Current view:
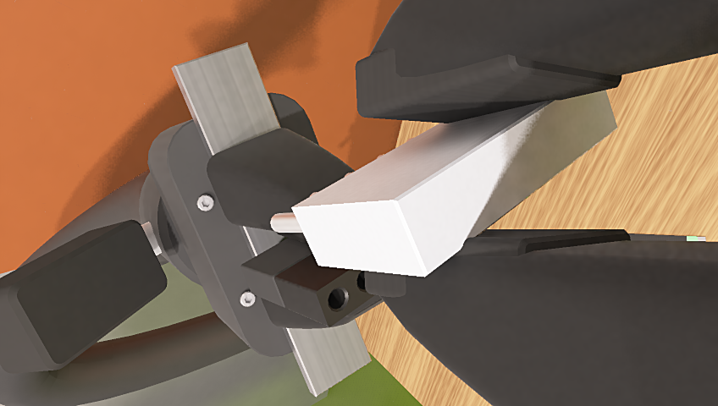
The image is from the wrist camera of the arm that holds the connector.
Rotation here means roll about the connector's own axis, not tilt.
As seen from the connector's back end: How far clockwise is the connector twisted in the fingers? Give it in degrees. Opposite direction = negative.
-25
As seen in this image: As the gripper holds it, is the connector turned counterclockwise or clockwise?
counterclockwise
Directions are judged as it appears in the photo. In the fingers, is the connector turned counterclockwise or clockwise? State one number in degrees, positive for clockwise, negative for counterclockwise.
-25
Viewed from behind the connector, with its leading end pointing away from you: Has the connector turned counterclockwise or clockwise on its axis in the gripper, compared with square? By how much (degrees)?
counterclockwise, 25°
